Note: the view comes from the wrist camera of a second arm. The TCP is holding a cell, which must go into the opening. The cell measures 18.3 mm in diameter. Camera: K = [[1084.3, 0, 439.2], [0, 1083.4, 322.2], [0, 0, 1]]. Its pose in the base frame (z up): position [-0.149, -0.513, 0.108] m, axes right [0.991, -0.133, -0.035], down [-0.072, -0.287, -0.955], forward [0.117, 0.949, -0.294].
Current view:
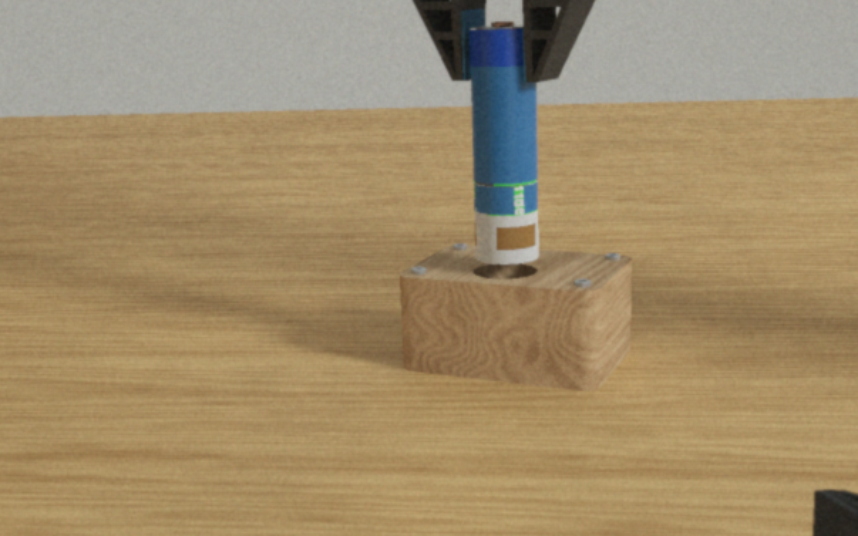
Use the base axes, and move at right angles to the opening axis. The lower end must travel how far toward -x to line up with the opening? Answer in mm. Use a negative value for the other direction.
0.7

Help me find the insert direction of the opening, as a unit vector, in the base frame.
[0.00, 0.00, -1.00]

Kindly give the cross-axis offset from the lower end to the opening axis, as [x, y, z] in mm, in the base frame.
[-0.7, -0.8, 0.0]

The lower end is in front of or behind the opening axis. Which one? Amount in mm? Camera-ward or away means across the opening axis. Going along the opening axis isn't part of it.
0.9 mm behind

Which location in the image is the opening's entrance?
(505, 271)

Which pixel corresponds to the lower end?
(506, 257)

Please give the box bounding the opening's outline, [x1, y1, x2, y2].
[472, 263, 537, 279]

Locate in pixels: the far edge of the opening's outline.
(505, 263)

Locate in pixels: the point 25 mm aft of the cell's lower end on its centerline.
(505, 172)

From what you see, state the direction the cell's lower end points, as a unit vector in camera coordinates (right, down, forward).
[0.03, 0.96, 0.29]

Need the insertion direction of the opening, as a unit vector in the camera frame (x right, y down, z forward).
[0.03, 0.96, 0.29]

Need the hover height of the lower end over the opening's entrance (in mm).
3.7

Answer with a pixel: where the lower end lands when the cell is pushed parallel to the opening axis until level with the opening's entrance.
(507, 270)
